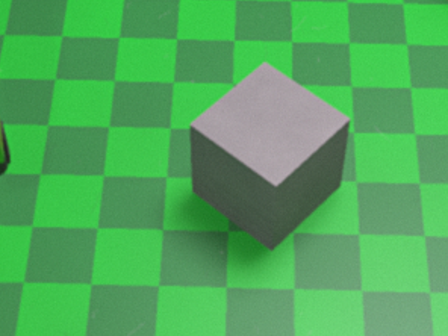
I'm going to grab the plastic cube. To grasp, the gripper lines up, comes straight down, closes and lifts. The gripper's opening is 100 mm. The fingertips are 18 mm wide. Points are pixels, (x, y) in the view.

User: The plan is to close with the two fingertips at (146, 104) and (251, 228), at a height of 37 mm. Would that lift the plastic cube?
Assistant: No
